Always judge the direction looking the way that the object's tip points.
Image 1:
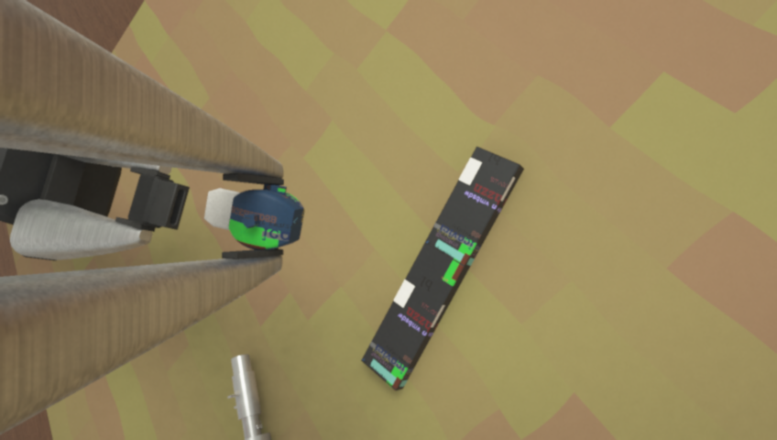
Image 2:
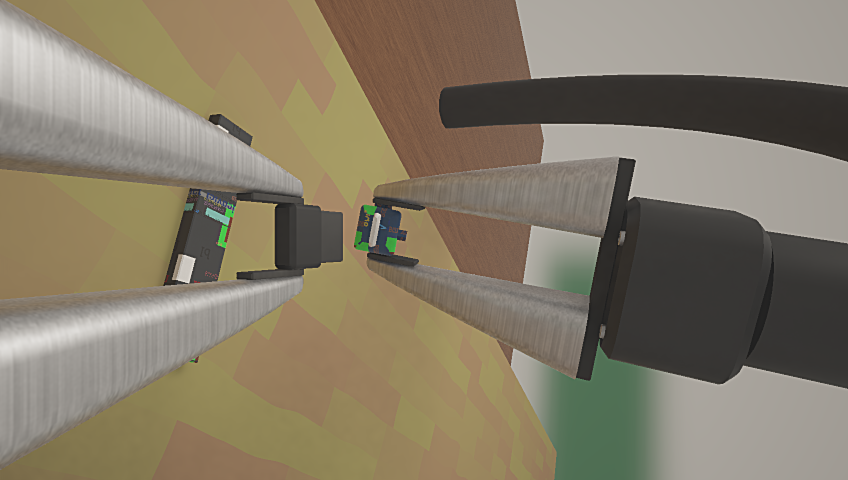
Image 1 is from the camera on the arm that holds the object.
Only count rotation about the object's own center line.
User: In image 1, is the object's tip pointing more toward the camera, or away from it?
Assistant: Away

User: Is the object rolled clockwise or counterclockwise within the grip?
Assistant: Counterclockwise
